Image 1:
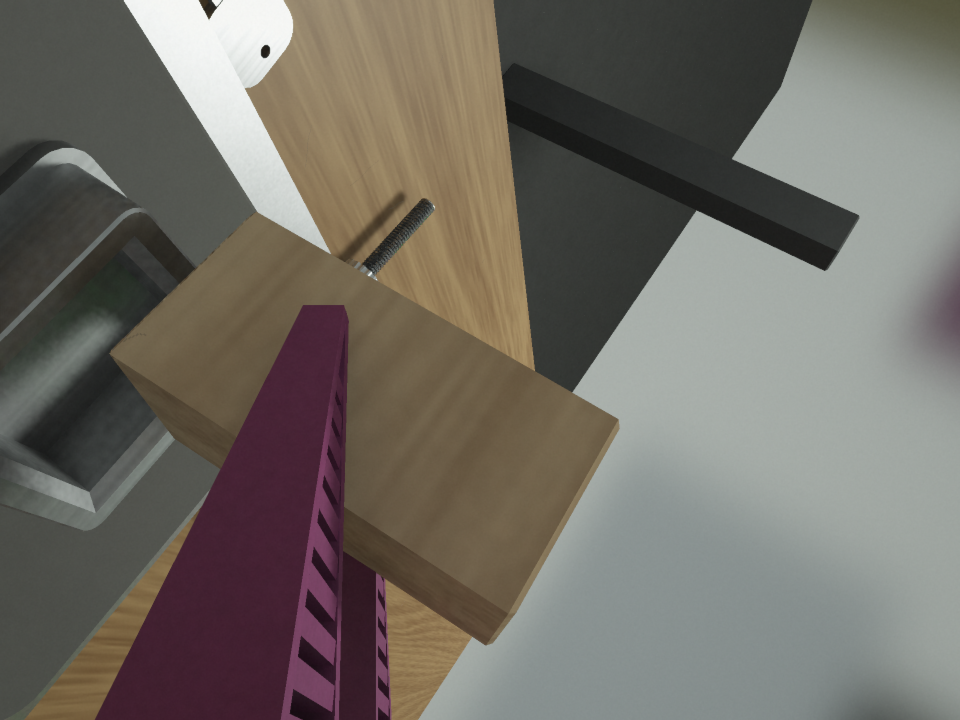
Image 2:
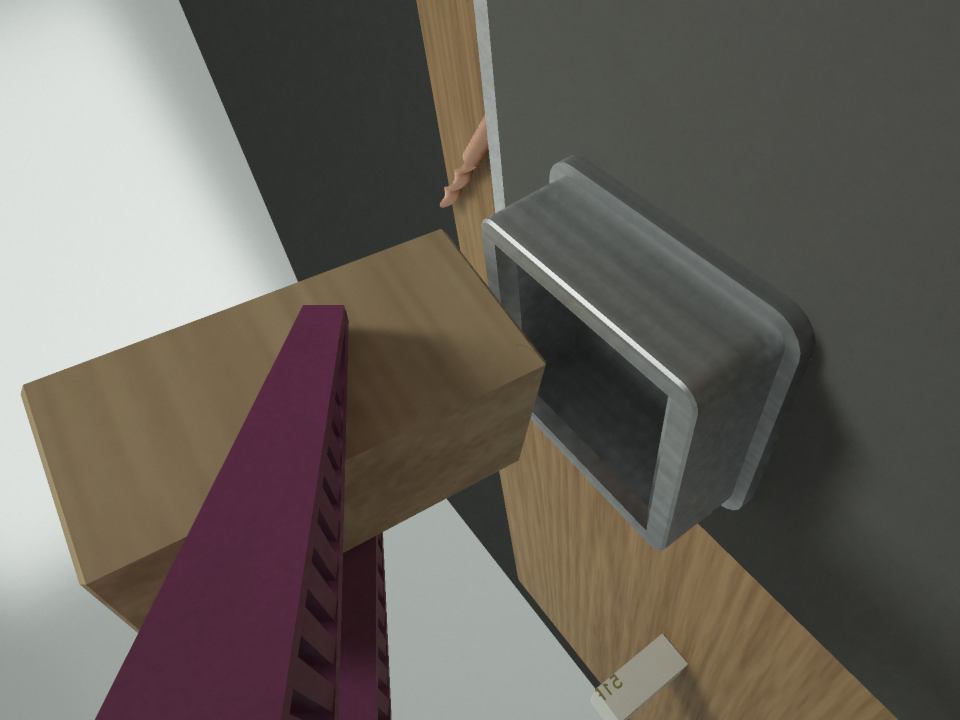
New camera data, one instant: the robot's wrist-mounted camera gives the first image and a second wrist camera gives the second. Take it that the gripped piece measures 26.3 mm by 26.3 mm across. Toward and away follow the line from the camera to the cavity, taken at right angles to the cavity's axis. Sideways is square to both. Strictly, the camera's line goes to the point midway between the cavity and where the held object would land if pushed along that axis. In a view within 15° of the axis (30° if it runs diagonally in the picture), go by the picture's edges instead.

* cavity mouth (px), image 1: (113, 388)
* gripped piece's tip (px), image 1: (209, 328)
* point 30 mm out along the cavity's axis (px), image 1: (269, 509)
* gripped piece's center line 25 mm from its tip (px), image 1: (352, 418)
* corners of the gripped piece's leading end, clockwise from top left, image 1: (111, 349), (250, 215), (279, 313), (172, 430)
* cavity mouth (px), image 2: (573, 392)
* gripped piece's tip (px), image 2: (485, 348)
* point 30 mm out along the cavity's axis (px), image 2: (390, 514)
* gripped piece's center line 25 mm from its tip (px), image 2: (329, 418)
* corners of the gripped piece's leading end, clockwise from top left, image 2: (447, 233), (546, 361), (520, 453), (440, 338)
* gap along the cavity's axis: 5 mm
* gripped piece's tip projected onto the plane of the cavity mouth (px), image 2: (511, 332)
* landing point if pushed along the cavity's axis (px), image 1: (185, 312)
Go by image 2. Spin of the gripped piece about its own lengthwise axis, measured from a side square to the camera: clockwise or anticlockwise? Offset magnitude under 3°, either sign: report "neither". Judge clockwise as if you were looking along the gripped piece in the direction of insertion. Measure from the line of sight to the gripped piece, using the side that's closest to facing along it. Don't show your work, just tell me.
anticlockwise
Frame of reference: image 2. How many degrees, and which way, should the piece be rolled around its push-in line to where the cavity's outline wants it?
9° counterclockwise.
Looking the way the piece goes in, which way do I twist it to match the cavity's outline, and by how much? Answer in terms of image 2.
Counterclockwise, 9°
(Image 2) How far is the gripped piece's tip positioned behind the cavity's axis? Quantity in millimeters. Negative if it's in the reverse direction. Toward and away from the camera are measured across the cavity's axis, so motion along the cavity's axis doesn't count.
7
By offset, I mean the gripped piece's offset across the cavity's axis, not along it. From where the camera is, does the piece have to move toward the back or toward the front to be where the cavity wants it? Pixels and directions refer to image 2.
front
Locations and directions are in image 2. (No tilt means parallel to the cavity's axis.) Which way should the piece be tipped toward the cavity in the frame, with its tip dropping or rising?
rising
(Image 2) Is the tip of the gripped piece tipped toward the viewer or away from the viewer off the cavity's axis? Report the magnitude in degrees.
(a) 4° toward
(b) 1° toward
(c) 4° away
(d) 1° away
c
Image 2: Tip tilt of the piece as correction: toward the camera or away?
As correction, the tip should be tilted 4° toward the camera.
